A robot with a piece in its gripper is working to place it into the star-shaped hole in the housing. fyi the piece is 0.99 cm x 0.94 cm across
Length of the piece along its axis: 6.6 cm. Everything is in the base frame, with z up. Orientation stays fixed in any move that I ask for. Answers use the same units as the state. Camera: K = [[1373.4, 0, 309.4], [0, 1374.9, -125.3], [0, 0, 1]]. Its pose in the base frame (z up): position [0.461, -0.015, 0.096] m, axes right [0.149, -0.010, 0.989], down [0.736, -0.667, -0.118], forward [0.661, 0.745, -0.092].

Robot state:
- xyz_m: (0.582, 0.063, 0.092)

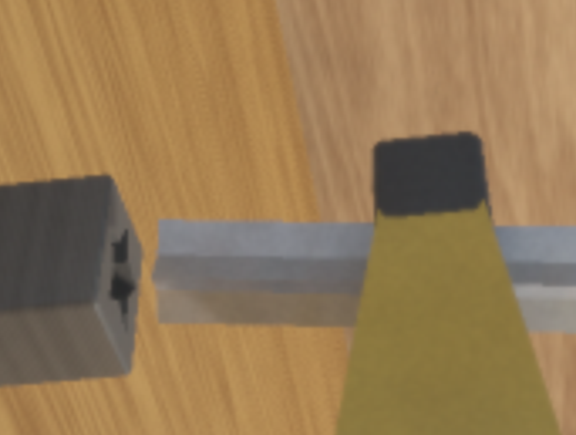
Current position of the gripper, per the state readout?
(0.582, 0.063, 0.092)
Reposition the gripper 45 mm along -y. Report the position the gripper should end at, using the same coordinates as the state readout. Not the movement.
(0.582, 0.018, 0.092)
